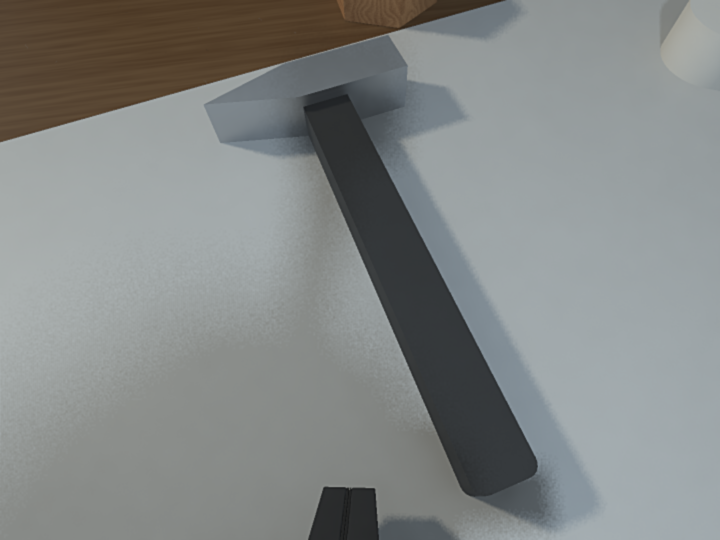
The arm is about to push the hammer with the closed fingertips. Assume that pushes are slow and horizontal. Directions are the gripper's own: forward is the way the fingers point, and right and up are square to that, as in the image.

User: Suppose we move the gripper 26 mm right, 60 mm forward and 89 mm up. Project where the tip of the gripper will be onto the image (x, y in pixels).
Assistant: (414, 240)

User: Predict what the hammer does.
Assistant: It slides, and turns counterclockwise by about 15° (seen from above).
